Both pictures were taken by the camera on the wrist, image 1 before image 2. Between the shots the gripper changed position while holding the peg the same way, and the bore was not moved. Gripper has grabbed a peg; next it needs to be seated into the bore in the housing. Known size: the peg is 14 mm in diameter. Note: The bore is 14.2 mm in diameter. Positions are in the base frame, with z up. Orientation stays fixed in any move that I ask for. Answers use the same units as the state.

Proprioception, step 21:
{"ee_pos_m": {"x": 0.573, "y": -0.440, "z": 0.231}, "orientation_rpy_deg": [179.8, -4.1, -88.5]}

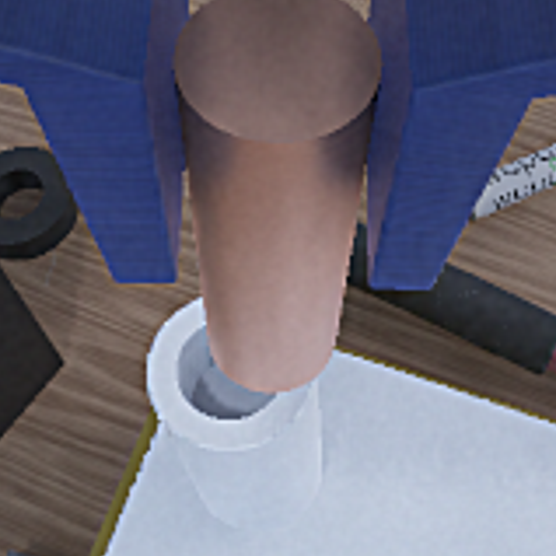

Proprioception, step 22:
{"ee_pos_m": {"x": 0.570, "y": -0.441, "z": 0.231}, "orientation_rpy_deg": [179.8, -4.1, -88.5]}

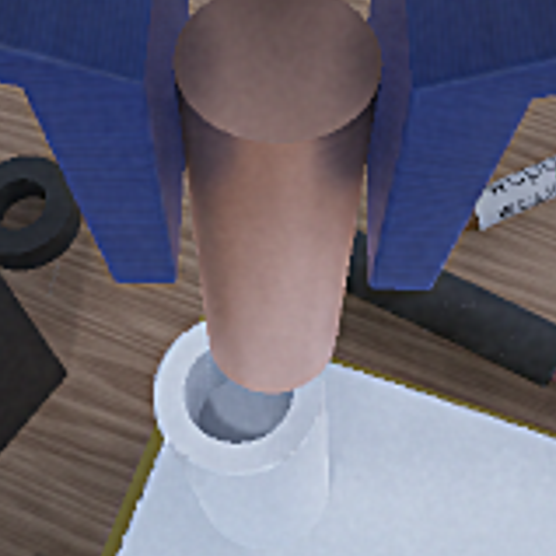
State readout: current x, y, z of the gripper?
{"x": 0.570, "y": -0.441, "z": 0.231}

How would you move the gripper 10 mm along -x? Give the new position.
{"x": 0.560, "y": -0.441, "z": 0.231}
